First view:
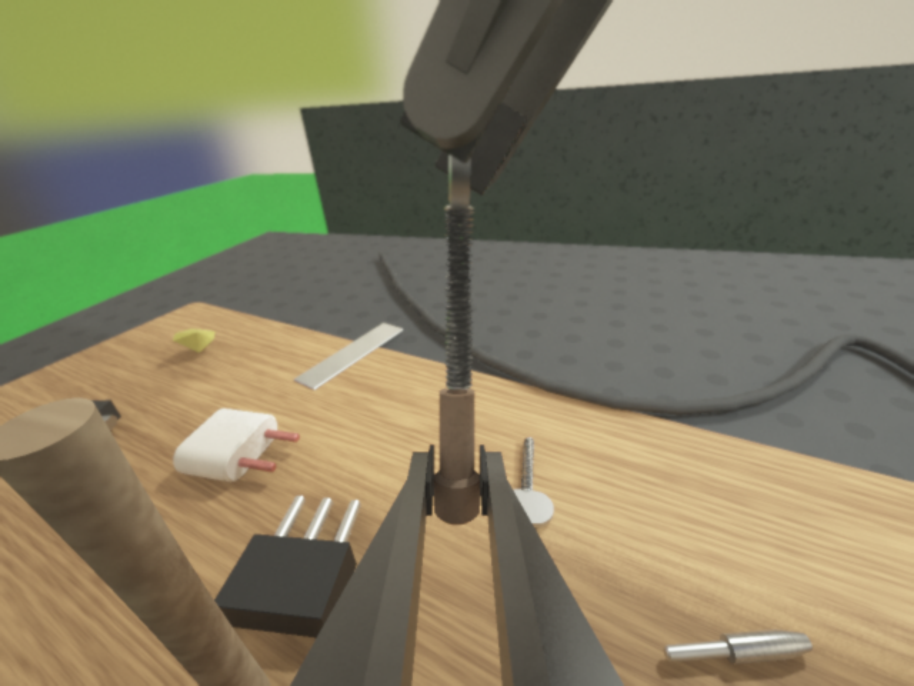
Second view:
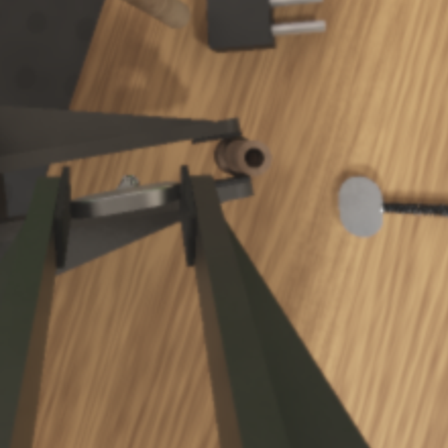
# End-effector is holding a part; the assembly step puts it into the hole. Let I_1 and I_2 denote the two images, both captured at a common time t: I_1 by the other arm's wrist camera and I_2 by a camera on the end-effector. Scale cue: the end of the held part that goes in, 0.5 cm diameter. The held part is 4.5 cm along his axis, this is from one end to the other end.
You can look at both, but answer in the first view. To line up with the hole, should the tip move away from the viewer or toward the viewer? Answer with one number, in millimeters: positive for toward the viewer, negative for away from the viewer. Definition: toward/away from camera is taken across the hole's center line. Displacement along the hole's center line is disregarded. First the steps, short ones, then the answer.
The first view: tip at [458, 386], hole at [456, 391]
The second view: tip at [129, 184], hole at [254, 157]
Let g be the gap along the axis, d the offset away from the first view's camera, and s the offset to the right in the first view
s ≈ 0.4 mm
In the first view it looks 0.8 mm out along the axis: 0.96 g + 0.26 d = 0.8
In the second view it looks -30.4 mm out along the axis: 0.21 g + 0.94 d + 0.27 s = -30.4
Solving: g = 10.2 mm, d = -34.7 mm
So: -34.7
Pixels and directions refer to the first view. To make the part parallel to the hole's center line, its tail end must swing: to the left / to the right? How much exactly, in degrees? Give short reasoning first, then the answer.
Tip at [458, 386]
30 mm back along its center line: [459, 211]
If it were straight, that would be at [458, 211]
The difference has a component of 0.2 px to the right
At about 6.03 px/mm, that's 0.2 / 6.03 = 0.0 mm
Its tail end leans asin(0.0 / 30) = 0° that way
So: 0 deg
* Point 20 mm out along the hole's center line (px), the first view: [456, 315]
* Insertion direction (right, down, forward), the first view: [0.00, 0.99, 0.15]
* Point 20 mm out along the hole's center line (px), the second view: [271, 160]
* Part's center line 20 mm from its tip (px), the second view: [127, 191]
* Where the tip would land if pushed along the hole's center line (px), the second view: [129, 181]
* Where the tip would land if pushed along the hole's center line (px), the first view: [458, 442]
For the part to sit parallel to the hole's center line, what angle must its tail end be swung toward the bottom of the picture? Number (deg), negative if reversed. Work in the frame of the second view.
0
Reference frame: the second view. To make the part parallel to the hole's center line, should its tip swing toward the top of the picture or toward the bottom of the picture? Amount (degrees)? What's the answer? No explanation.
0 deg
